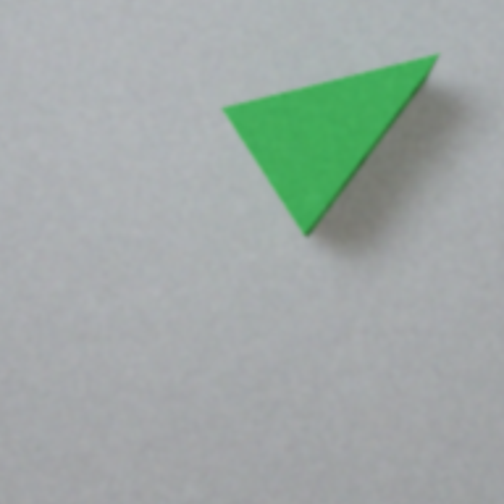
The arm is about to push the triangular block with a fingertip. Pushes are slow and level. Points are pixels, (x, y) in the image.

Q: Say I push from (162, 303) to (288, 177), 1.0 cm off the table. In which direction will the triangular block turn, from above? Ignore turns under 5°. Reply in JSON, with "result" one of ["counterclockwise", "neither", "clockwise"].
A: {"result": "neither"}
